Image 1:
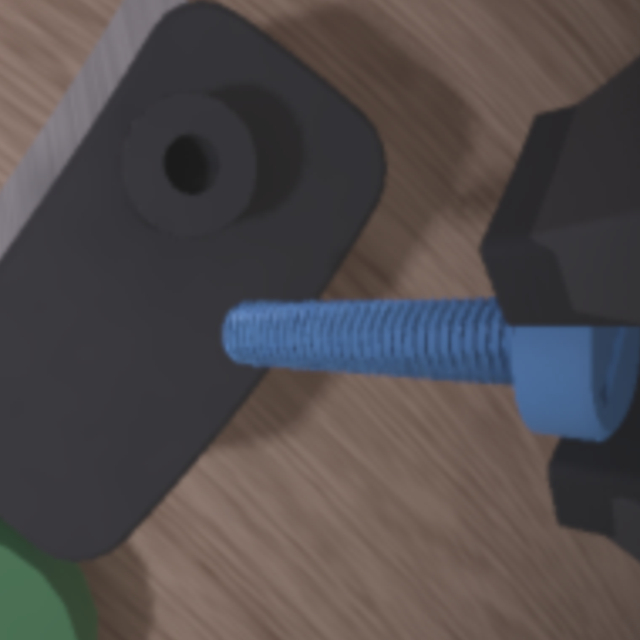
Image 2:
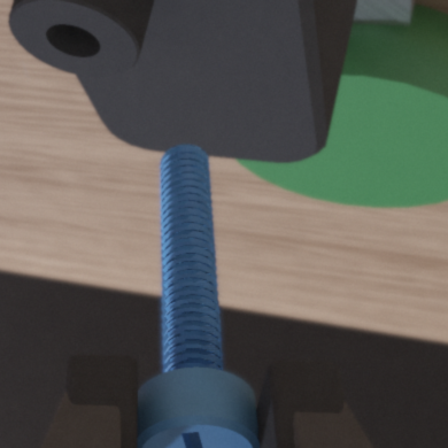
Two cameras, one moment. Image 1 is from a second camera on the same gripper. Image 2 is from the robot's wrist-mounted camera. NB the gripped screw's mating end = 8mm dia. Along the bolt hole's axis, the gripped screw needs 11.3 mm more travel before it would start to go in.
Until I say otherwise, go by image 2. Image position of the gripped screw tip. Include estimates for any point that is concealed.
[184, 162]
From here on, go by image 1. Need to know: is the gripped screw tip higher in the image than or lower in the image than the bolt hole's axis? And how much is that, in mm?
21.9 mm lower
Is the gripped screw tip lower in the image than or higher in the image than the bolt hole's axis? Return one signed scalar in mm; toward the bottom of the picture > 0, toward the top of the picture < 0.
+21.9
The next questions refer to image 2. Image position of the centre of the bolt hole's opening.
[73, 41]
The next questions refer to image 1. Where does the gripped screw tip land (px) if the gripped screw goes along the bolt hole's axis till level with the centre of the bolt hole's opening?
[226, 321]
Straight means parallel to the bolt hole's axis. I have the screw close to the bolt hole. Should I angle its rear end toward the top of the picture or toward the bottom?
Bottom
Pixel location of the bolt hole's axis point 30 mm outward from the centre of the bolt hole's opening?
[237, 147]
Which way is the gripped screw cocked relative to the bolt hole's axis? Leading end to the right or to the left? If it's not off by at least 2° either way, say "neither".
left
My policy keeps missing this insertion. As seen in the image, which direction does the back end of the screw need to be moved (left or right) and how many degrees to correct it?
Left, 27 degrees
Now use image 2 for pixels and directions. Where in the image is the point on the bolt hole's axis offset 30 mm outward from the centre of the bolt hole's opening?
[21, 220]
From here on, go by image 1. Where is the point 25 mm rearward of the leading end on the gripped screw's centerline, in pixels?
[385, 337]
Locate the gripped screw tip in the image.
[243, 332]
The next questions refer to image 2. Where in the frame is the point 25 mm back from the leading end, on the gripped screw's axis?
[189, 278]
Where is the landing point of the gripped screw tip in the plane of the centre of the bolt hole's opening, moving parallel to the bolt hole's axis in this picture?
[200, 98]
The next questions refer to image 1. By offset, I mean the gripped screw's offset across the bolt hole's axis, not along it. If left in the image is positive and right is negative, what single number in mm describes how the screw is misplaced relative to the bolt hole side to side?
-5.9 mm
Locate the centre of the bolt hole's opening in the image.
[191, 164]
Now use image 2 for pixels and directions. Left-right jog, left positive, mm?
21.7 mm
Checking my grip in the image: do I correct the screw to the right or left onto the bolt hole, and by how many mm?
Left, 21.7 mm
